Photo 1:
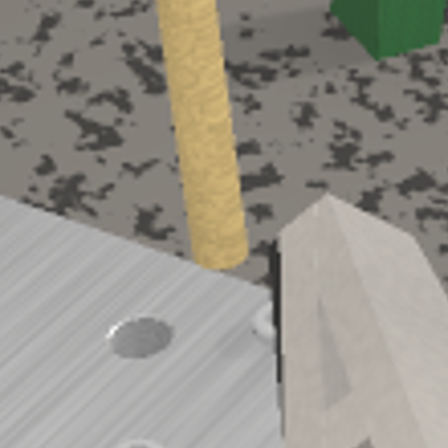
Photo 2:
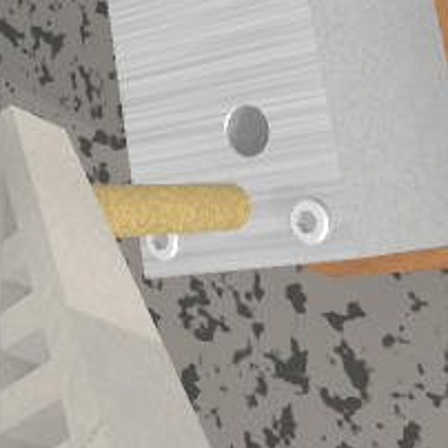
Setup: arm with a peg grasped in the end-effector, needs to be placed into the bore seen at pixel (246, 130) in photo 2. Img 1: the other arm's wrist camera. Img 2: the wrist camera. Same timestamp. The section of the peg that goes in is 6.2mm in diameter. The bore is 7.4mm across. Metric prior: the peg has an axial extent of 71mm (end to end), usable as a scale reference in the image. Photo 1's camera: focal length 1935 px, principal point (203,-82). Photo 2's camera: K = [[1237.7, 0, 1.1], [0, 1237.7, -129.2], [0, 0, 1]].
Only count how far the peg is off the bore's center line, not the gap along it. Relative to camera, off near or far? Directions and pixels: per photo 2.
Near

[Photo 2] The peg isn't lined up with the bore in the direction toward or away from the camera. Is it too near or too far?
Too near

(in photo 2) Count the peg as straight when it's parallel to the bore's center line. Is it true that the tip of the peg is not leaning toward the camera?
Yes

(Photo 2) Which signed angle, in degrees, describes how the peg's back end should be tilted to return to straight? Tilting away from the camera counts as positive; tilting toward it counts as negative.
+2°

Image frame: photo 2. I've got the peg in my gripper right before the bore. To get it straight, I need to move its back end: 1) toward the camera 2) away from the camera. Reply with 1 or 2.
2

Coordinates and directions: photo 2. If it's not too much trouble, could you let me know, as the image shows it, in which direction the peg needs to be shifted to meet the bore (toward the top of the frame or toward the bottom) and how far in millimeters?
Toward the top of the frame, 10.3 mm

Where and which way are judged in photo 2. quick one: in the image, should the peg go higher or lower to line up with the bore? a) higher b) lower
a

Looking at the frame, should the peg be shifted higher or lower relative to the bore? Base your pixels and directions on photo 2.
Higher
